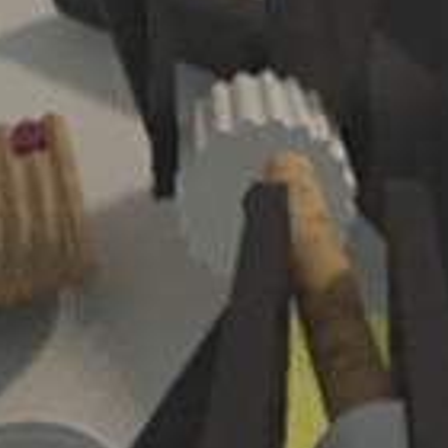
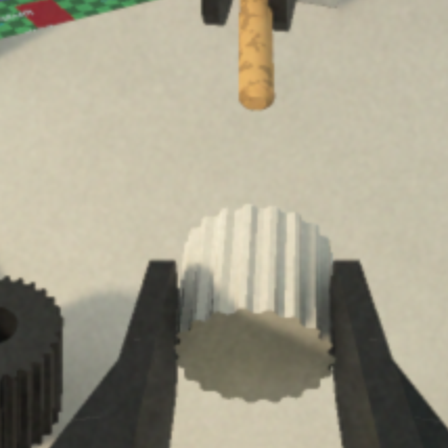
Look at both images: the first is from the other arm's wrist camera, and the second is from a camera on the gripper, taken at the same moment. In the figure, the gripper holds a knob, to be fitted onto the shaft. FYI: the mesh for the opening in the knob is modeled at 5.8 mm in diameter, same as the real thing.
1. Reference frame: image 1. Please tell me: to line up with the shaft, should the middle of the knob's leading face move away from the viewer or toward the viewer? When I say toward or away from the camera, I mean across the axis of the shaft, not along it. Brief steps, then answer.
Image 1: leading end at (266, 204), shaft at (285, 171)
Image 2: leading end at (258, 254), shaft at (256, 103)
Let g be the gap along the axis, d the offset away from image 1's camera, and s the offset to the right in image 1
s ≈ -3.0 mm
In image 1 it looks -2.8 mm out along the axis: 0.39 g - 0.92 d - 0.02 s = -2.8
In image 2 it looks 21.3 mm out along the axis: 0.68 g + 0.7 d - 0.19 s = 21.3
Solving: g = 19.0 mm, d = 11.2 mm
Final answer: toward

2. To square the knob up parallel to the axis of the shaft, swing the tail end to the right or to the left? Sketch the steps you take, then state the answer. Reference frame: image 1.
Leading end at (266, 204)
10 mm back along its center line: (261, 171)
If it were straight, that would be at (257, 171)
The difference has a component of 4.0 px to the right
At about 8.13 px/mm, that's 4.0 / 8.13 = 0.5 mm
Its tail end leans asin(0.5 / 10) = 3° that way, so its leading end points to the left
Final answer: left

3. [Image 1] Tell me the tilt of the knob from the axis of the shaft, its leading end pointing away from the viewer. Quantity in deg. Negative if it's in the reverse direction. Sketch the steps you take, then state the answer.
Leading end at (266, 204)
10 mm back along its center line: (261, 171)
If it were straight, that would be at (257, 171)
The difference has a component of 1.1 px away from the viewer
At about 7.66 px/mm, that's 1.1 / 7.66 = 0.1 mm
Its tail end leans asin(0.1 / 10) = 1° that way, so its leading end points toward the viewer
Final answer: -1
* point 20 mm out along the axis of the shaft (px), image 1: (263, 105)
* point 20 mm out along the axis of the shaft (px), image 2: (258, 206)
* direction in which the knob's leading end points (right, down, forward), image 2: [0.07, -0.61, 0.79]
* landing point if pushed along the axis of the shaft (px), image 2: (257, 157)
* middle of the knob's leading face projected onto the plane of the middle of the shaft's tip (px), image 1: (286, 277)
